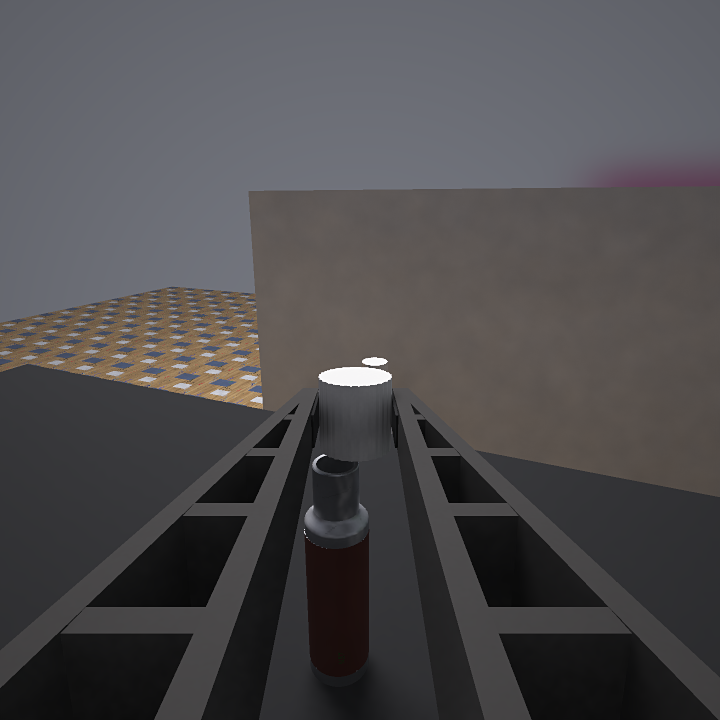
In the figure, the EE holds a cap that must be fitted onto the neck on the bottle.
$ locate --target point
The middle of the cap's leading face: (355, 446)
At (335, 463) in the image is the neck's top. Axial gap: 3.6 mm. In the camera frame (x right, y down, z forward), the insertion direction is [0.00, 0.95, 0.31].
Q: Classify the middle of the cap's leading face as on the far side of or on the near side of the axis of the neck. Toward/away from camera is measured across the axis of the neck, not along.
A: Far side
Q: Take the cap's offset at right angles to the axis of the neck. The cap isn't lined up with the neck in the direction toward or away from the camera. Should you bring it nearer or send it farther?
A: Nearer
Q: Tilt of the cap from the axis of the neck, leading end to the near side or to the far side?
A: Near side
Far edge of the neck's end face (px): (335, 451)
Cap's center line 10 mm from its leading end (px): (355, 411)
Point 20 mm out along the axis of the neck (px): (334, 394)
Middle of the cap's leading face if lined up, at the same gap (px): (335, 451)
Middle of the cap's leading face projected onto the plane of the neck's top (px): (355, 458)
